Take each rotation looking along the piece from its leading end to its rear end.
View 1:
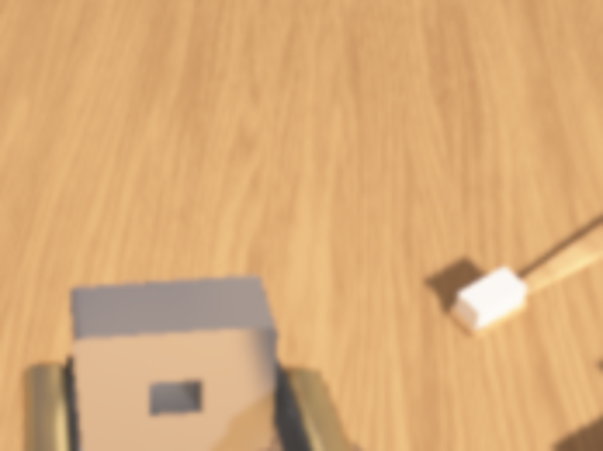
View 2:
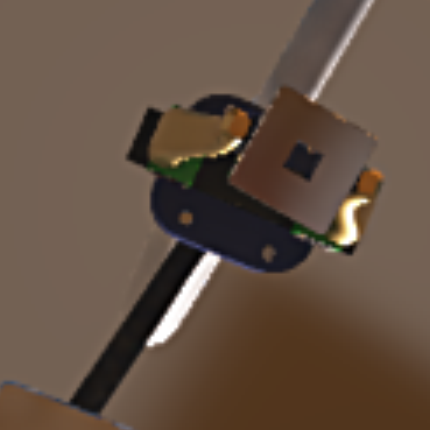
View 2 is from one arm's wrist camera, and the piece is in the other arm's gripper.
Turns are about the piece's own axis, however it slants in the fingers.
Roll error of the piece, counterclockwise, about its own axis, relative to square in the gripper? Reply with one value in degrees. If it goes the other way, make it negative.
-6

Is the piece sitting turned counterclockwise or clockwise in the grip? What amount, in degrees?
6° clockwise
